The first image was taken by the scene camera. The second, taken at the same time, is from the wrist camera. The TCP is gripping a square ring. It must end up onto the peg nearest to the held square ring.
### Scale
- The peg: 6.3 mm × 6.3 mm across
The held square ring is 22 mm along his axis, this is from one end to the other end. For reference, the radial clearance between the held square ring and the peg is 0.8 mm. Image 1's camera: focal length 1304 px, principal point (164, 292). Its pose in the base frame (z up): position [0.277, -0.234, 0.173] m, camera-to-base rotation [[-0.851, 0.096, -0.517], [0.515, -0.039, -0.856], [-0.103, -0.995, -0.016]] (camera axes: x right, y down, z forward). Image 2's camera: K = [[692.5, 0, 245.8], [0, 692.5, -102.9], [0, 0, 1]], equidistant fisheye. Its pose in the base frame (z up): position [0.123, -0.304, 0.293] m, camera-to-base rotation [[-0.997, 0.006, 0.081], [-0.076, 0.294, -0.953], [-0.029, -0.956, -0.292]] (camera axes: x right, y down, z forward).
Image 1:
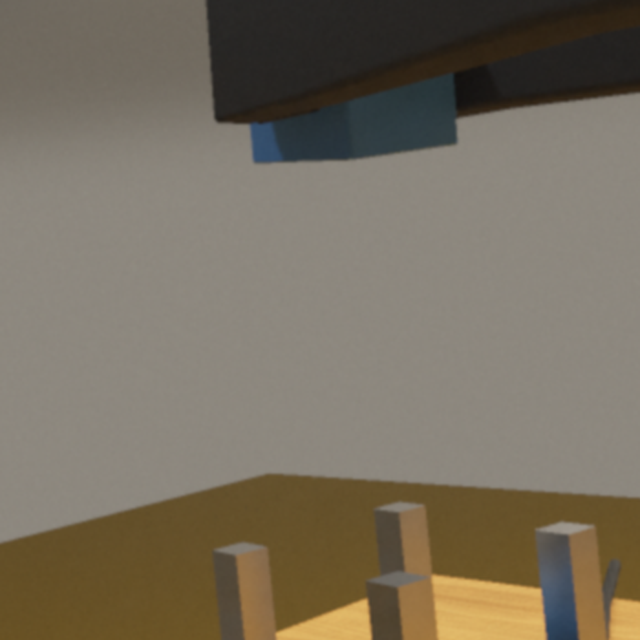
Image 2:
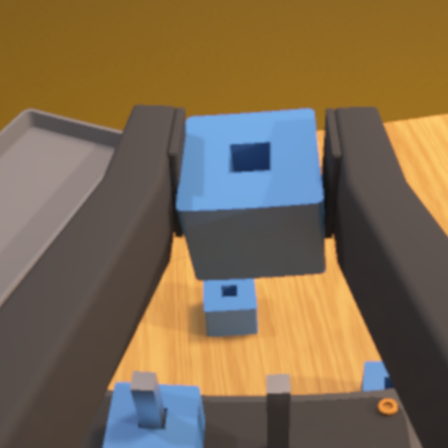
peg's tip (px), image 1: (399, 507)
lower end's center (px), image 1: (354, 154)
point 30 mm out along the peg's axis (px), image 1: (382, 336)
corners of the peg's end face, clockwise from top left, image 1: (373, 508), (399, 502), (425, 505), (399, 512)
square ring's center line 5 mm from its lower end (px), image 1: (351, 125)
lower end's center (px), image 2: (260, 230)
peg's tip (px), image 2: (278, 383)
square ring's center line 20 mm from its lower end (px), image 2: (250, 164)
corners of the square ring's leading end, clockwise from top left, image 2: (202, 189), (318, 182), (327, 274), (194, 281)
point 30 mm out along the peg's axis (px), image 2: (278, 317)
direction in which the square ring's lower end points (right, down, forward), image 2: [0.10, 0.92, 0.39]
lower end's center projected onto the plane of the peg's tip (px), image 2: (264, 388)
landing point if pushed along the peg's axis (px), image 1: (390, 511)
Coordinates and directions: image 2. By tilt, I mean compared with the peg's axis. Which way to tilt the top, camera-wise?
Away from the camera.
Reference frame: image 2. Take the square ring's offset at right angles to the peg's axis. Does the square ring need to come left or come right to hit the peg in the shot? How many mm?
Right, 3.7 mm
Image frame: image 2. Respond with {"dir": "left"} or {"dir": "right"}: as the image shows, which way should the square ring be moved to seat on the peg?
{"dir": "right"}
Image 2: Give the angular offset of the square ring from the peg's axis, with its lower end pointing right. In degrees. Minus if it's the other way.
4
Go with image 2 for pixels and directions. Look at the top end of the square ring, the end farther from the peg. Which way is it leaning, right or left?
Left
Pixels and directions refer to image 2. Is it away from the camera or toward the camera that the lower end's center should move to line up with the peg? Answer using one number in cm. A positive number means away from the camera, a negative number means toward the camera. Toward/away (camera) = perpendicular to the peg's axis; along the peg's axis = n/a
0.15
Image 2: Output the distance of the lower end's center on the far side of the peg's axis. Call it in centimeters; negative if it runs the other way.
-0.15
